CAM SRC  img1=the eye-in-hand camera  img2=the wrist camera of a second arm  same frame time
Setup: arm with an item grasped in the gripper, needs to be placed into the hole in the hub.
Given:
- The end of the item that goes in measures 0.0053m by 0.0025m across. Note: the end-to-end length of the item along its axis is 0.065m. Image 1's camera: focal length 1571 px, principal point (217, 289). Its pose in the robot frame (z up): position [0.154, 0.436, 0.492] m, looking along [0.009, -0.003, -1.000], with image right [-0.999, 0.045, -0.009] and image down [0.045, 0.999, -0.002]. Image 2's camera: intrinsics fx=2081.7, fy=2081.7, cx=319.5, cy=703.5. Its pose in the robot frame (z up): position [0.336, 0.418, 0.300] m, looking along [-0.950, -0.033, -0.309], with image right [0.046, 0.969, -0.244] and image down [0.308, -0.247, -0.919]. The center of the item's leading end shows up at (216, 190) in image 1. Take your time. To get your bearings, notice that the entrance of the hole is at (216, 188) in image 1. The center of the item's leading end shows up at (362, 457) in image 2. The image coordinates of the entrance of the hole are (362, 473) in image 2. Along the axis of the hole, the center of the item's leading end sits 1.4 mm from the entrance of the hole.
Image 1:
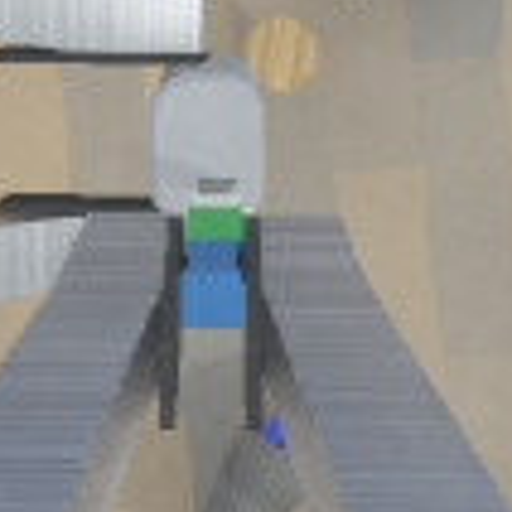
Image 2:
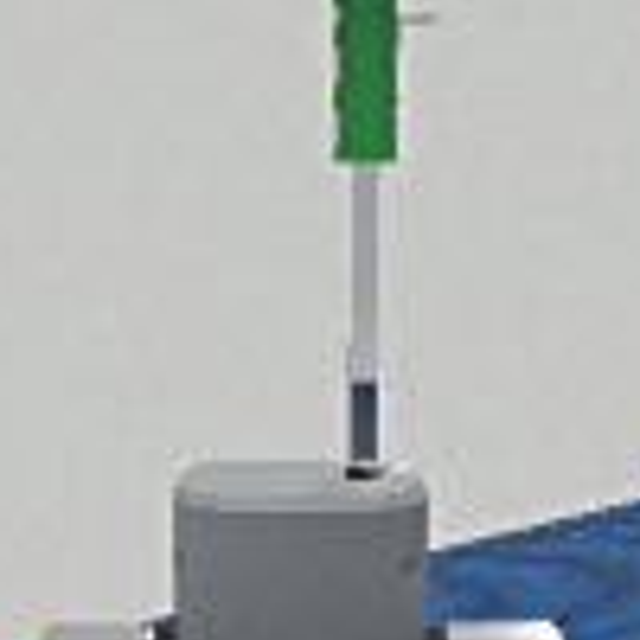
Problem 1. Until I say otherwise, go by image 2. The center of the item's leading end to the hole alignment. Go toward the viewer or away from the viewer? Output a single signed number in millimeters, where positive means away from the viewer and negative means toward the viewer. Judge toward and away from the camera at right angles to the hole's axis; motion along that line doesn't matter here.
0.0
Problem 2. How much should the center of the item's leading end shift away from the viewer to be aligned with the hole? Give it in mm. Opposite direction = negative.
0.0
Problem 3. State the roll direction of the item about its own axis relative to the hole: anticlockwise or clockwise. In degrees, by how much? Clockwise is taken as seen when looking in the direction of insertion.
Hard to tell from this view: probably between 5° clockwise and 27° anticlockwise. A closer look or another angle would help.
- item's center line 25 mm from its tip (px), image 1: (215, 224)
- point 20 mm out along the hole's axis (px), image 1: (215, 215)
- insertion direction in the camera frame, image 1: [0.01, -0.24, 0.97]
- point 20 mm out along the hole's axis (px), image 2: (364, 241)
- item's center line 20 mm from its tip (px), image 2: (364, 224)
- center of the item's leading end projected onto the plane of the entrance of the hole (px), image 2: (362, 473)
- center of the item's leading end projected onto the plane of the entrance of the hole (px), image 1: (216, 188)
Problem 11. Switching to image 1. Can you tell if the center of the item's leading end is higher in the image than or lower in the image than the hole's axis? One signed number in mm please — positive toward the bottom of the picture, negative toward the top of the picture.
0.0
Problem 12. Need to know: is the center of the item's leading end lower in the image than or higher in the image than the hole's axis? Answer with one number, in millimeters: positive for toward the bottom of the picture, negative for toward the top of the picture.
0.0
